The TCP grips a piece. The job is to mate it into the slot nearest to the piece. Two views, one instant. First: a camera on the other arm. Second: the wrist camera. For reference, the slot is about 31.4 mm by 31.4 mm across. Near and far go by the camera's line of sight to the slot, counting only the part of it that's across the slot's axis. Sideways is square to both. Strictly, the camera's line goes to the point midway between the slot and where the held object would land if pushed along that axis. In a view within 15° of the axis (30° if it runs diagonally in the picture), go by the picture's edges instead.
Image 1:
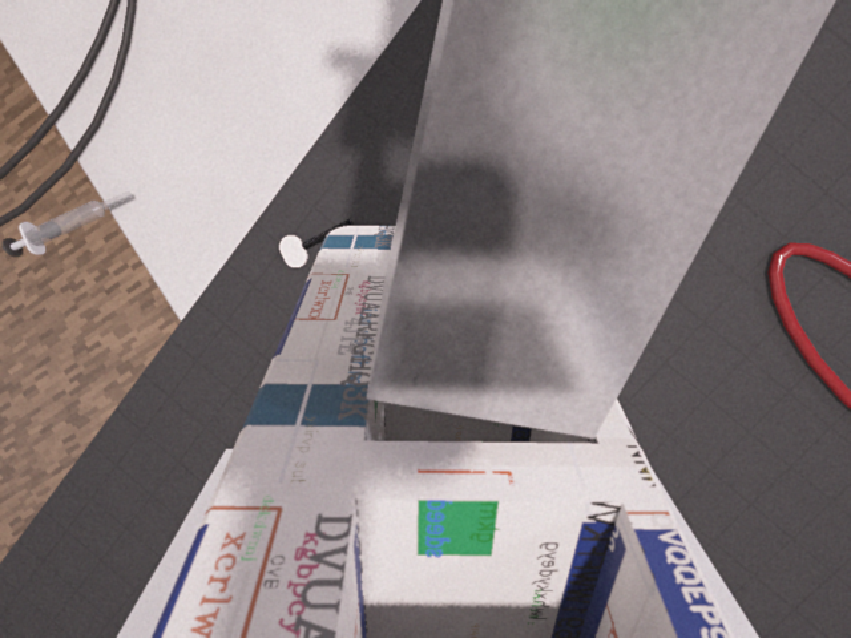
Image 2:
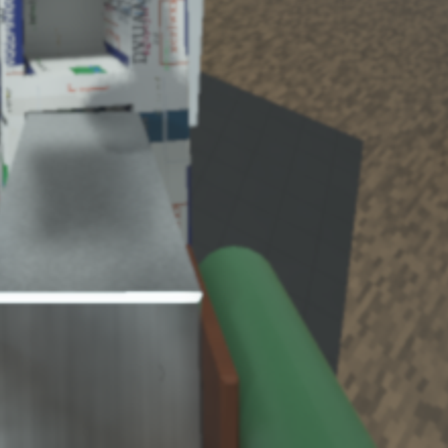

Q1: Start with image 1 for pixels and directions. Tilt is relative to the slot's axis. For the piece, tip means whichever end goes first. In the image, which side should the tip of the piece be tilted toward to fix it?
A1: Right
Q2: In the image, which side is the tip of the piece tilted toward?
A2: Left
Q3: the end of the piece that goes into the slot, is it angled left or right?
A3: left
